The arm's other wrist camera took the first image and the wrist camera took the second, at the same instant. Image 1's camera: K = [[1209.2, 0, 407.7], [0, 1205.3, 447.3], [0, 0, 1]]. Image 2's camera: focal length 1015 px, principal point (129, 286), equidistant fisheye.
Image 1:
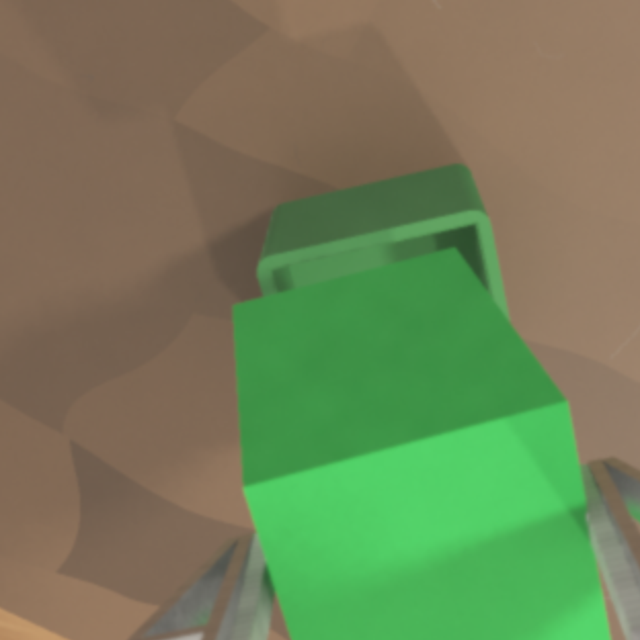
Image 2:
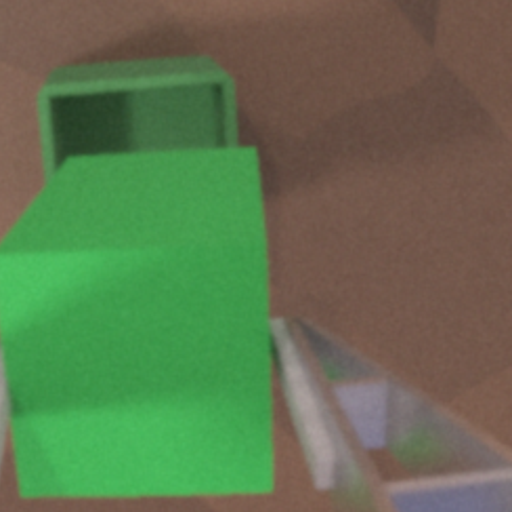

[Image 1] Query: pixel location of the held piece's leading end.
(370, 379)
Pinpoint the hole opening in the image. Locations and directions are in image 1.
(396, 343)
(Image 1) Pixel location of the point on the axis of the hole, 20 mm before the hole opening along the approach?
(399, 384)
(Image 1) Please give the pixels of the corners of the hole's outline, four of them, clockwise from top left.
(271, 270), (475, 224), (513, 412), (322, 453)
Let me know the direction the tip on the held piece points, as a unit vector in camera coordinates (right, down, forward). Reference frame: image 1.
[-0.15, -0.40, 0.90]
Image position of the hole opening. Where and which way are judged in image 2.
(142, 174)
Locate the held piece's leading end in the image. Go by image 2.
(167, 242)
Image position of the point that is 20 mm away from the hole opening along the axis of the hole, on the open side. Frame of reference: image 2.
(144, 195)
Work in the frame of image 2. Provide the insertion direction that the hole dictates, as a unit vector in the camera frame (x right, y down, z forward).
[-0.02, -0.31, 0.95]
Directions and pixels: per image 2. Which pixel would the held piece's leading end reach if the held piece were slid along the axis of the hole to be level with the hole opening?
(160, 203)
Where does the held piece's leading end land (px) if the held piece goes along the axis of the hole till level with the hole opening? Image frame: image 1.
(369, 314)
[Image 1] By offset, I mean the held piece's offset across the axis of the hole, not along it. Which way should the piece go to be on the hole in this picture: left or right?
right
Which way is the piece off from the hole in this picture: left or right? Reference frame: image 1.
left
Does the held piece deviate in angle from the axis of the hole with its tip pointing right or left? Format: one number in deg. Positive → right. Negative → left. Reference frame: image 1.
-7
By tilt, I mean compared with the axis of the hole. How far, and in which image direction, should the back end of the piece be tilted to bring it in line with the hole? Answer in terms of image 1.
7° to the left
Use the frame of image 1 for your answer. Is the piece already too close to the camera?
Yes
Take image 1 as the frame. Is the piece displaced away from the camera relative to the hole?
No
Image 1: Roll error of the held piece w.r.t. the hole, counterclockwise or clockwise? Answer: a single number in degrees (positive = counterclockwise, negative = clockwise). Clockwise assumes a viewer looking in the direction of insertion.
0
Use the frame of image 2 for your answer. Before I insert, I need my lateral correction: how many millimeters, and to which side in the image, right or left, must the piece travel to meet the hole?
4 mm, left
